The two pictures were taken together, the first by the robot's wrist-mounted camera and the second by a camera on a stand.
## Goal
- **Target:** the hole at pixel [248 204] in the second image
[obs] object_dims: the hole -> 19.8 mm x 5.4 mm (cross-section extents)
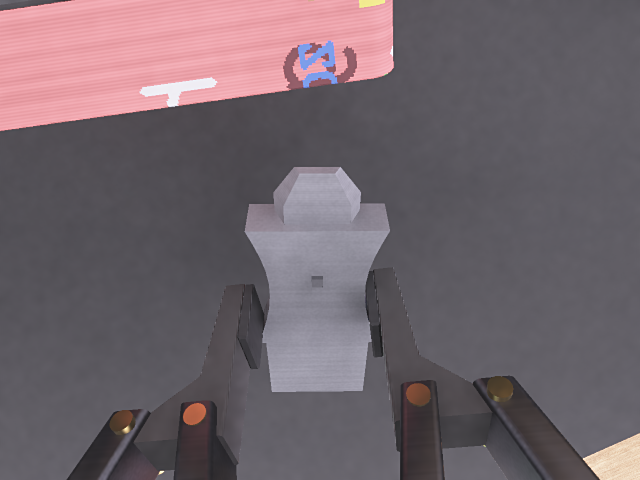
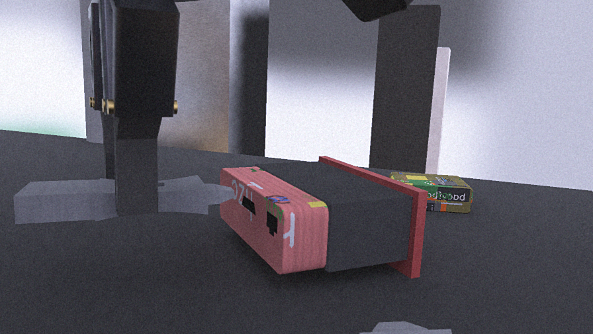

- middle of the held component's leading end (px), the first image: x=317, y=170
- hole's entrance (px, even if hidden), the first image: x=191, y=86
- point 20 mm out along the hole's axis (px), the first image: x=216, y=168
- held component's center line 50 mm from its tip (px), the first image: x=317, y=324
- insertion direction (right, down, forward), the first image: [-0.12, -0.75, -0.65]
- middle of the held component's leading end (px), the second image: x=232, y=191
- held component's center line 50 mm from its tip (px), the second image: x=101, y=197
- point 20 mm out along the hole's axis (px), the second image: x=207, y=208
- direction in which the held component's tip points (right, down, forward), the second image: [0.95, -0.03, 0.32]
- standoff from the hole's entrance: 15.9 mm
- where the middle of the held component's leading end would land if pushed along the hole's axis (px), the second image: x=268, y=189
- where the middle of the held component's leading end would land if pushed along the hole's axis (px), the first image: x=306, y=97
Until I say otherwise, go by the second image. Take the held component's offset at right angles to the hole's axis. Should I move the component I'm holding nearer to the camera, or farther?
I should move it farther.
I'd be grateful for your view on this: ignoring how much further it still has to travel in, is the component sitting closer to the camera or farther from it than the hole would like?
closer
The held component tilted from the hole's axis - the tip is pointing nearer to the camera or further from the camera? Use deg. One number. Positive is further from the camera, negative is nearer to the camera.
-6.8
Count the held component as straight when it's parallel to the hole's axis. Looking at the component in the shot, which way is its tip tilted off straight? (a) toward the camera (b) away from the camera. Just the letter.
a
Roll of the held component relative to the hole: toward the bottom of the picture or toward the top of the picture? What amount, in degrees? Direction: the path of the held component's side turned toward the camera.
up, 2.9°
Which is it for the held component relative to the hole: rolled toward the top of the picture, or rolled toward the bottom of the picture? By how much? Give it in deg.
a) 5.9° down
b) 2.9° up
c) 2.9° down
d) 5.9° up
b
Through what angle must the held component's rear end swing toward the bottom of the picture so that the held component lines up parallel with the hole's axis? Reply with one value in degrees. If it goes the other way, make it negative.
1.6
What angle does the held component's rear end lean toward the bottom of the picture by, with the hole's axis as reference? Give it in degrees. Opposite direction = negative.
-1.6
